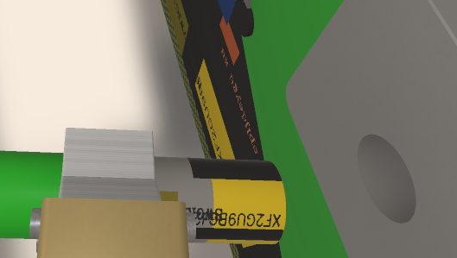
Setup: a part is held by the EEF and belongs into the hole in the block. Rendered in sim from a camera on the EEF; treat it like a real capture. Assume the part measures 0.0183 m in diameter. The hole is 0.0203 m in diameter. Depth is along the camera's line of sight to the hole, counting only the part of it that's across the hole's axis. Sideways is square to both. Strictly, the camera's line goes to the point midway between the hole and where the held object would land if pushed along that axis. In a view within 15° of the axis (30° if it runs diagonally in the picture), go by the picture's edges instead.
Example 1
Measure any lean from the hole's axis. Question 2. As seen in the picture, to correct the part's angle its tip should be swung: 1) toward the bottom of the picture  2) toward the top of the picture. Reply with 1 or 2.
2
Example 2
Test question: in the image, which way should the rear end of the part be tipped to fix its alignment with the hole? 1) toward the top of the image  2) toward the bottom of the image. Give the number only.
2
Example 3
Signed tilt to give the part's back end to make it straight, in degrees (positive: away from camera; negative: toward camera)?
+5°
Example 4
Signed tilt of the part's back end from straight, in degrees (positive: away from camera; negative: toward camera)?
-5°
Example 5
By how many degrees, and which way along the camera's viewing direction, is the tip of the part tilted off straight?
5° away from the camera
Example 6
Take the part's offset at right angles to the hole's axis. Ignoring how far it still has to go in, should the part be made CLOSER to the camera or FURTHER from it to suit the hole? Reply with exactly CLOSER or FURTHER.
CLOSER
